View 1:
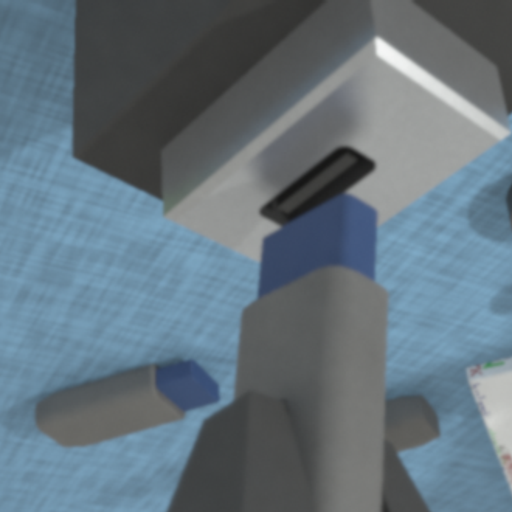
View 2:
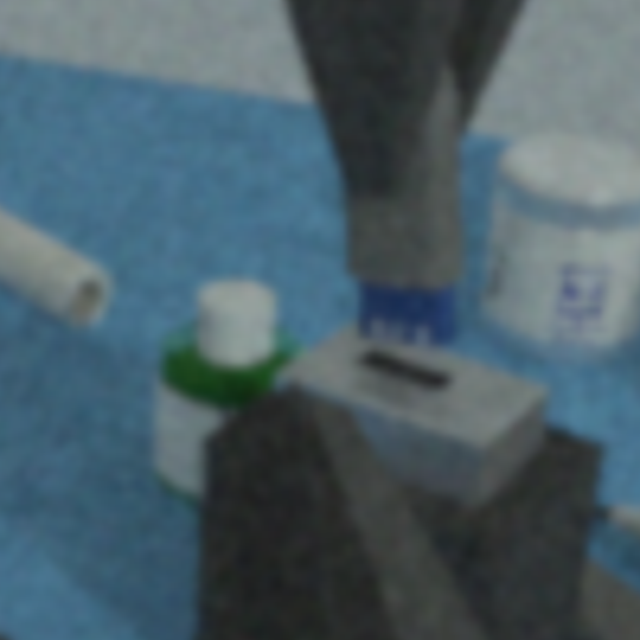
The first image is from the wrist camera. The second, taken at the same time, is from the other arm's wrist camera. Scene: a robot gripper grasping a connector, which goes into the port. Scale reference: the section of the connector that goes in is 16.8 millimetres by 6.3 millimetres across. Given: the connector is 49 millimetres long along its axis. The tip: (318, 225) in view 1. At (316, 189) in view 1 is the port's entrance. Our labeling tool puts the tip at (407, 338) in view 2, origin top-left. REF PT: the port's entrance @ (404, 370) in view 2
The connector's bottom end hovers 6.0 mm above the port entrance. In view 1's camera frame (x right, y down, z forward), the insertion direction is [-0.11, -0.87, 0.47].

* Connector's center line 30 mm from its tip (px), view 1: (304, 440)
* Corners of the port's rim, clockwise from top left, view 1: (253, 212), (343, 141), (382, 165), (292, 232)
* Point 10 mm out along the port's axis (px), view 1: (323, 250)
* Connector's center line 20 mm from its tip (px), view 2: (403, 227)
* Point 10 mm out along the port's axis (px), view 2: (409, 318)
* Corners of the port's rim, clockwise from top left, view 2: (351, 362), (371, 348), (458, 377), (439, 393)
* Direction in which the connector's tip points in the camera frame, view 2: [0.07, 0.94, 0.33]
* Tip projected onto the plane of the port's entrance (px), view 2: (404, 369)
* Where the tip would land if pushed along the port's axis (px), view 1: (314, 188)

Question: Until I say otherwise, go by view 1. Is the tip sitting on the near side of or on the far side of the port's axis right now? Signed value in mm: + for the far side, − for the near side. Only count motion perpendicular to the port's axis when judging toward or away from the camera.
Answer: -0.1

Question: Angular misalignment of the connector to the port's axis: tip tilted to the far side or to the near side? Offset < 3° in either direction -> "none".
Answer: Near side

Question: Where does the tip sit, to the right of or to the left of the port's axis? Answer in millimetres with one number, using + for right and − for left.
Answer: -0.2

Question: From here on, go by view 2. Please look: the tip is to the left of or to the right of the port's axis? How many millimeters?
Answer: 0.0 mm
